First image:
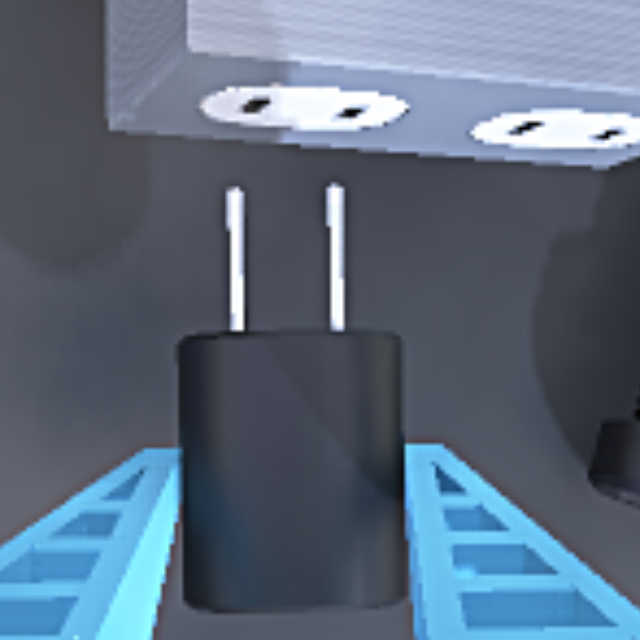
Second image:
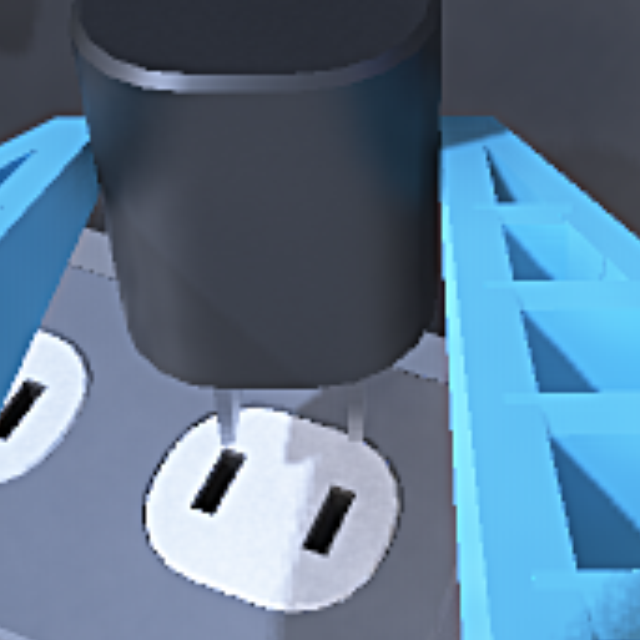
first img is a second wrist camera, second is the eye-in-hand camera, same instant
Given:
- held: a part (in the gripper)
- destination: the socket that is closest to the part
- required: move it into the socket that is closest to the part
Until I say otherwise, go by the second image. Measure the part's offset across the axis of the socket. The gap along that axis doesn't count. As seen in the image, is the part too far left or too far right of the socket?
Too far right
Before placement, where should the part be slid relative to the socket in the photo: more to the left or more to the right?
It should be slid more to the left.
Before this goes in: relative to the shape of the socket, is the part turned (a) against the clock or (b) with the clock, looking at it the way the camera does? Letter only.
a
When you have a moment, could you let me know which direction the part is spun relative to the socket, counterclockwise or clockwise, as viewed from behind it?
Counterclockwise
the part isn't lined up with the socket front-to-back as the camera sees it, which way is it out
back, away from the camera
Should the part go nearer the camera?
Yes
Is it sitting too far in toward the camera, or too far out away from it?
Too far out away from it
